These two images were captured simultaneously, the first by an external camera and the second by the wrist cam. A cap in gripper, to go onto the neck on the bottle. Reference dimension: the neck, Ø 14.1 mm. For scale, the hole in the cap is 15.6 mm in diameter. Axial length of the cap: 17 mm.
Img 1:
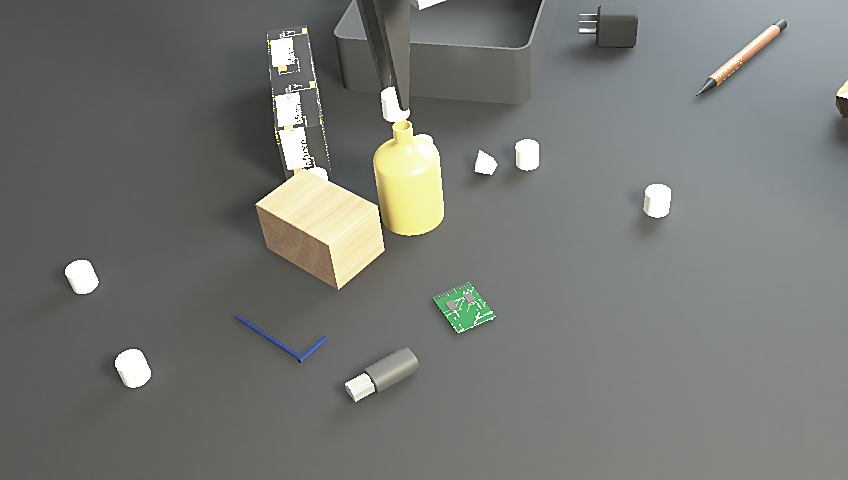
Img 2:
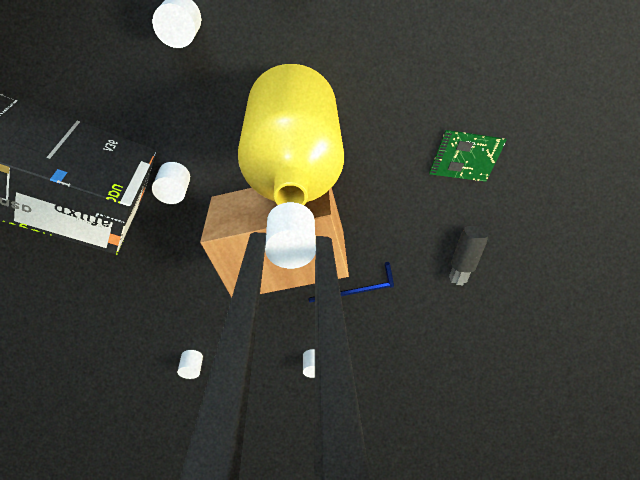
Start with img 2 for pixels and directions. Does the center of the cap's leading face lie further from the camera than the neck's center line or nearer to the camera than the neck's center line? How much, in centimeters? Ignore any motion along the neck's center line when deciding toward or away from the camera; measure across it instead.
further, 0.36 cm

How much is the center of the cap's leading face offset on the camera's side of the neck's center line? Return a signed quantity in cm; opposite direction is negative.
-0.36
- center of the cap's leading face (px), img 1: [396, 114]
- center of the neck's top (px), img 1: [402, 125]
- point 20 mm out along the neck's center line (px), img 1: [399, 102]
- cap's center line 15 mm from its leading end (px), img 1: [394, 96]
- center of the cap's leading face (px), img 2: [290, 221]
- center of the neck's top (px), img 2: [290, 197]
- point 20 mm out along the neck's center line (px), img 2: [290, 228]
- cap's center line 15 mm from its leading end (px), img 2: [290, 246]
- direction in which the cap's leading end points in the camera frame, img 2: [-0.05, -0.64, 0.76]
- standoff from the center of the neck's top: 1.15 cm
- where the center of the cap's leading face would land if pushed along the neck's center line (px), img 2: [291, 204]
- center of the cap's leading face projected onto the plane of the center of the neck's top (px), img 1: [398, 127]

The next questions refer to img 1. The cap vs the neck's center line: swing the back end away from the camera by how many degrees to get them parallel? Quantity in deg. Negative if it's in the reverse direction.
0
